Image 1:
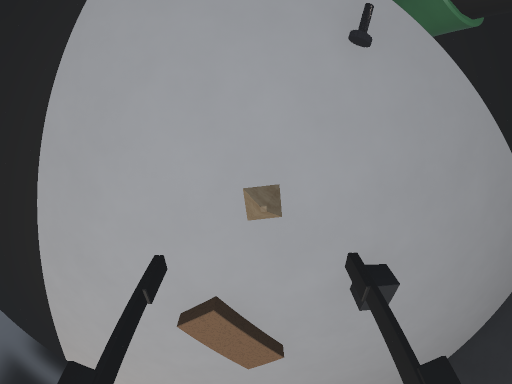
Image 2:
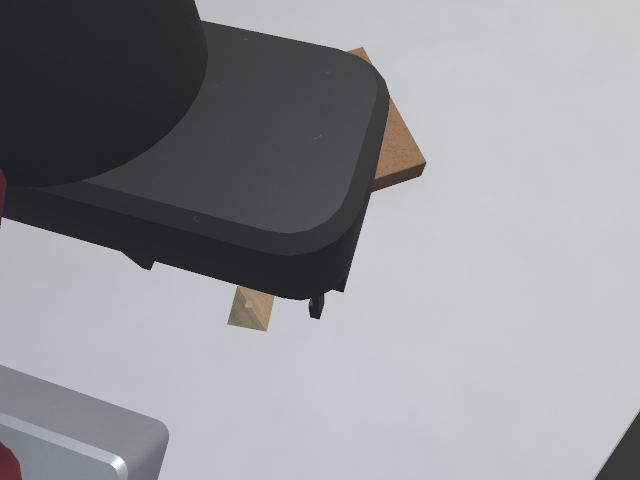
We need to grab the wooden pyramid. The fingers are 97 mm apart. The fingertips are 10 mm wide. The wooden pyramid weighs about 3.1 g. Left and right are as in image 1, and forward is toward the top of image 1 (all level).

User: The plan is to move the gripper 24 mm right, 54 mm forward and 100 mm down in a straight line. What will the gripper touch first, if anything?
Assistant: The table
